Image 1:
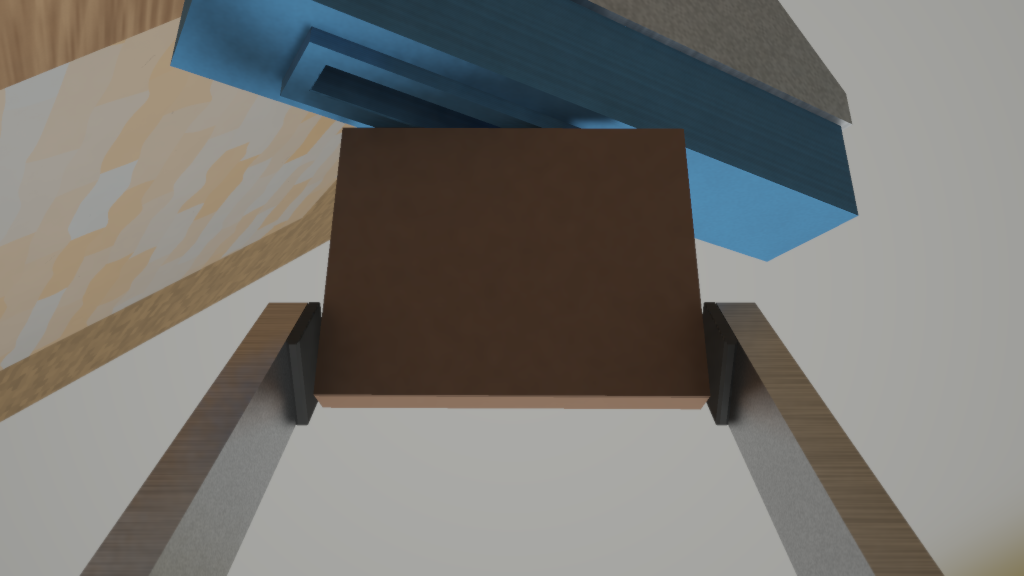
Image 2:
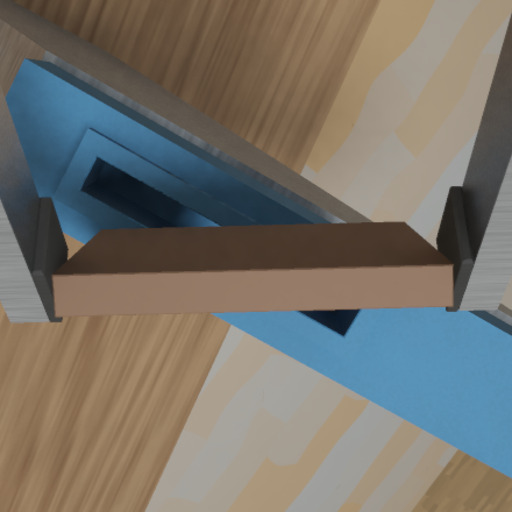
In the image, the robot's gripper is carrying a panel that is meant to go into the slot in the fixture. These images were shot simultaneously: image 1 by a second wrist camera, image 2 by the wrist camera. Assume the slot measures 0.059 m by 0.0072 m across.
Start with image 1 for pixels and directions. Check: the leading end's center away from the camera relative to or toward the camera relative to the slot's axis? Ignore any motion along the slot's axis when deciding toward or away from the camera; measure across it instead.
toward
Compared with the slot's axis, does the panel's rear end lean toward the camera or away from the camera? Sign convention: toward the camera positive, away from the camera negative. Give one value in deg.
0
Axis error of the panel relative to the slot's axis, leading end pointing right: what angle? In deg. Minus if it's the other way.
0
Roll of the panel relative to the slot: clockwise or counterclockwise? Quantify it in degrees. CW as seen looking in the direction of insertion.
31 deg counterclockwise
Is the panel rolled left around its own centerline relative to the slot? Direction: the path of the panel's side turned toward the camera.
yes
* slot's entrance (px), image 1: (479, 135)
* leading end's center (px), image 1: (513, 138)
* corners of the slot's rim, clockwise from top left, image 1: (325, 65), (625, 173), (602, 190), (310, 90)
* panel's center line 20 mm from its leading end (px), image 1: (512, 239)
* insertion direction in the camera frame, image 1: [0.00, -0.91, 0.42]
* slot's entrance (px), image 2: (223, 249)
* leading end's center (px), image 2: (253, 241)
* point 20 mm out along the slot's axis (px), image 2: (220, 267)
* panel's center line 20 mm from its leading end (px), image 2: (253, 258)
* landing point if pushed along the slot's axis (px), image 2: (253, 240)
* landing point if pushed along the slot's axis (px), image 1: (513, 129)
